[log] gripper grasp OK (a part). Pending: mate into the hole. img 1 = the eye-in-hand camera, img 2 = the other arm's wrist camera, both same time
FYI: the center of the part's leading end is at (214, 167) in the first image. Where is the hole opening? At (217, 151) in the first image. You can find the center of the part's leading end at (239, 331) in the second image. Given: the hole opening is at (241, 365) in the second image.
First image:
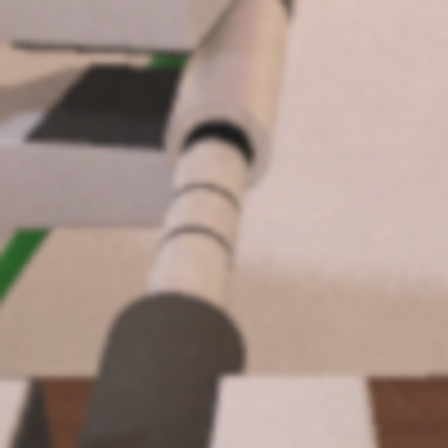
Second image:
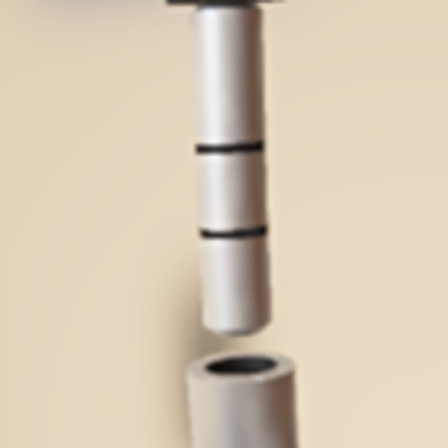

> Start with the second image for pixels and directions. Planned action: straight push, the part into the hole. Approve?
Yes. It's lined up and straight, so guide it straight in.
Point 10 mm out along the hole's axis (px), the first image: (206, 202)
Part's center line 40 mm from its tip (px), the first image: (159, 432)
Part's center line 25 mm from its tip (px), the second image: (228, 56)
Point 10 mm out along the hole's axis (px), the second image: (235, 260)
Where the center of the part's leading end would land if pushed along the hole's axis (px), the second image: (241, 365)
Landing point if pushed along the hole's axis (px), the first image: (217, 151)
